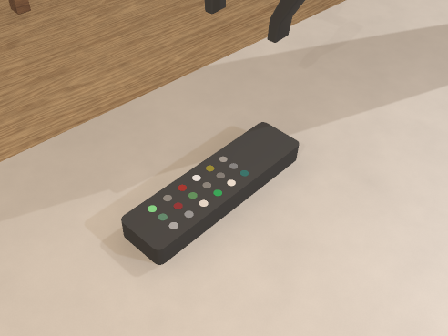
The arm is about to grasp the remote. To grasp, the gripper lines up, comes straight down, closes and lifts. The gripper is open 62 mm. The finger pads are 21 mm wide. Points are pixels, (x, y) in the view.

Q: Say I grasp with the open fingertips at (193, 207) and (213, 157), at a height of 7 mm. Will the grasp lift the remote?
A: No
